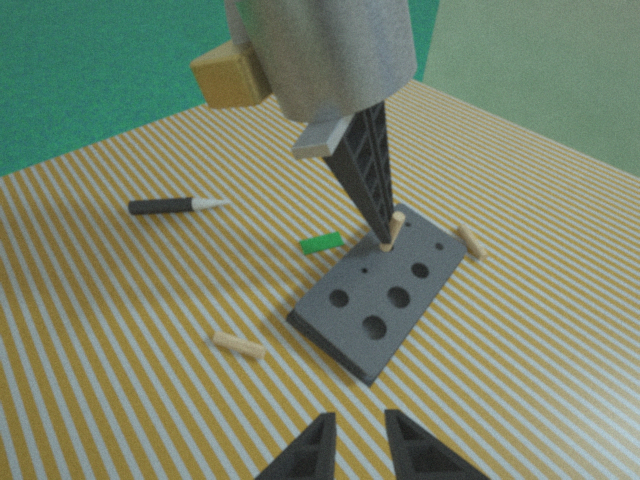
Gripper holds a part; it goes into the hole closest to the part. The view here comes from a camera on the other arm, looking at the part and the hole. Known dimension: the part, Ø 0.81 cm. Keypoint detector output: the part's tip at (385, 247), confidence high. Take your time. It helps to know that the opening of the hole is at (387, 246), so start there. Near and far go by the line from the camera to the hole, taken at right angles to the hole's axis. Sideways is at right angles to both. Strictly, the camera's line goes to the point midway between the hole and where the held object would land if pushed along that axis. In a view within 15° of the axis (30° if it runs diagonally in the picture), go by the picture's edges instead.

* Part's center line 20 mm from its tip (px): (393, 229)
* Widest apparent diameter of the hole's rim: 13 px
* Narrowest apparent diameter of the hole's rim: 10 px
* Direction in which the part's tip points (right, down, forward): [-0.15, 0.61, 0.78]
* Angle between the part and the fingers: 28 deg
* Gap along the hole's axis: 0.4 mm
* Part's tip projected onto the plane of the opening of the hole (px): (384, 247)
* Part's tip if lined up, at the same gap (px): (387, 246)
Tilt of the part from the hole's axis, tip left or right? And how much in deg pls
2 deg right
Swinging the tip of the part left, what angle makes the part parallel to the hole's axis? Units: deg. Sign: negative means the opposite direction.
2
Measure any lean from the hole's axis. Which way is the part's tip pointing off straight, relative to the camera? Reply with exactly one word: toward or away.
toward
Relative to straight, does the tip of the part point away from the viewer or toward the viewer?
toward
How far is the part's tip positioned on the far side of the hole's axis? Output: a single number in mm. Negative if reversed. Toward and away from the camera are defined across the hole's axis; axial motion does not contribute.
-2.0
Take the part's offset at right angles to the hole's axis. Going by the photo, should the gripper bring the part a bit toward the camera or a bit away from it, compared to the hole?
A bit away from the camera, 2.0 mm.
